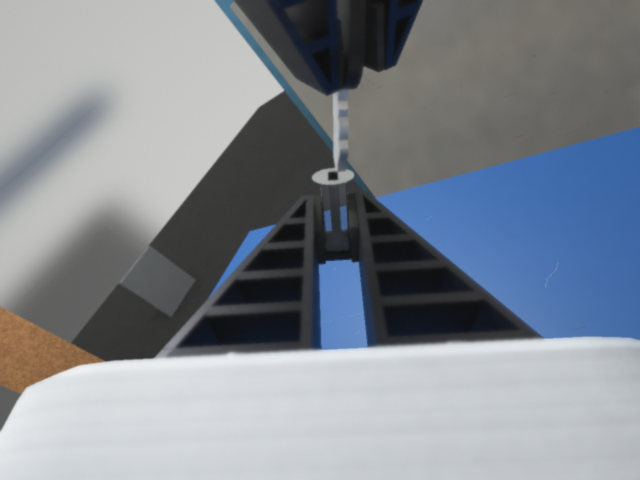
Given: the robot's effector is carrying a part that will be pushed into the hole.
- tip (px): (340, 170)
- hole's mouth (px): (333, 176)
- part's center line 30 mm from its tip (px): (340, 52)
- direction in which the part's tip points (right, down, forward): [0.03, 0.89, 0.45]
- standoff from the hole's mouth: 2.6 mm
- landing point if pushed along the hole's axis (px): (341, 179)

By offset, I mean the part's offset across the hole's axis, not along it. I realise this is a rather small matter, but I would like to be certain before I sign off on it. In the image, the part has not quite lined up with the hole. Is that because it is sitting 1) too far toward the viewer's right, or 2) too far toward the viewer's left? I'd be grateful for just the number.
1

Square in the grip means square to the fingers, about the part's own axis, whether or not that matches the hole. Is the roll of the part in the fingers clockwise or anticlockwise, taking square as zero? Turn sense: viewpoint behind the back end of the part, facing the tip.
clockwise

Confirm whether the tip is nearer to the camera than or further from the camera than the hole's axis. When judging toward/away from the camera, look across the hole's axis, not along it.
nearer

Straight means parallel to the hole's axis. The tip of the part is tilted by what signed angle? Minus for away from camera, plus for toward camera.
+5°

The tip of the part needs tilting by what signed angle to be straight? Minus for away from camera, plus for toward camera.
-5°

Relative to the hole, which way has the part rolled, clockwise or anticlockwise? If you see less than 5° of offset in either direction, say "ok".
anticlockwise
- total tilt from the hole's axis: 6°
